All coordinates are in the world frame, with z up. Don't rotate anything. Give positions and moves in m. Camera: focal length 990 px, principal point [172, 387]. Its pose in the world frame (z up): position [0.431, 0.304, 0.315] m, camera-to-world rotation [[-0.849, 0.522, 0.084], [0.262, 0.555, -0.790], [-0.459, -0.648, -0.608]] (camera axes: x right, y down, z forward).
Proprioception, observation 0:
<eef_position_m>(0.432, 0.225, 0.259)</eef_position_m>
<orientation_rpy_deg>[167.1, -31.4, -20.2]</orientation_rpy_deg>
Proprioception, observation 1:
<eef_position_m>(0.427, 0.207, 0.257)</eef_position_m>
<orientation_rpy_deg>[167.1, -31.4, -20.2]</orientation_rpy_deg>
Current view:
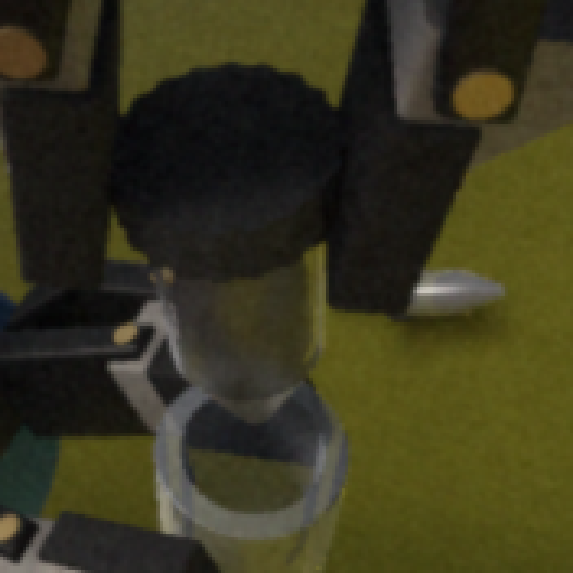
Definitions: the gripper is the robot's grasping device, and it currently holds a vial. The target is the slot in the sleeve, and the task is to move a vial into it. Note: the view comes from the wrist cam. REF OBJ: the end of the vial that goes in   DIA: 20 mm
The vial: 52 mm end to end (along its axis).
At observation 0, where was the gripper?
(0.432, 0.225, 0.259)
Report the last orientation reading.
[167.1, -31.4, -20.2]
